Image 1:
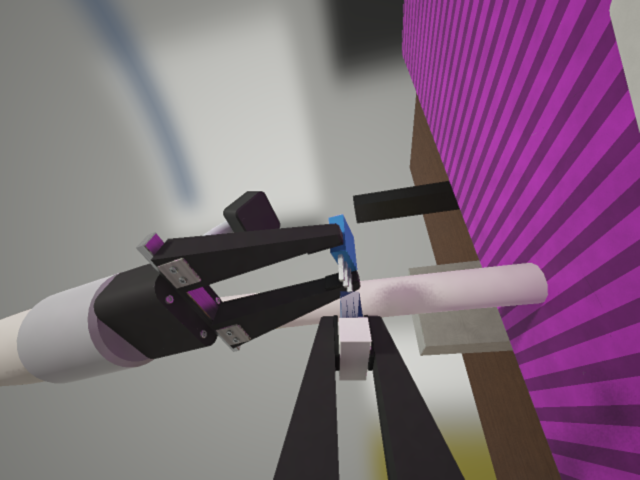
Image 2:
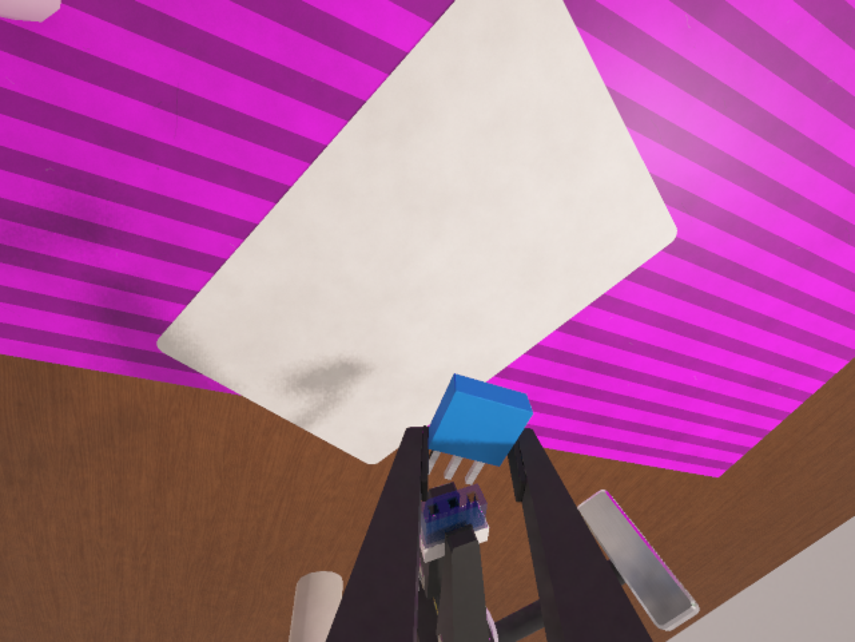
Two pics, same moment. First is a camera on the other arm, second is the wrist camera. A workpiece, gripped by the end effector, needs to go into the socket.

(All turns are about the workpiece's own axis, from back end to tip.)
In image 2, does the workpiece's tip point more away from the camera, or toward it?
Away
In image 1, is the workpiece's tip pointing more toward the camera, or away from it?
Toward
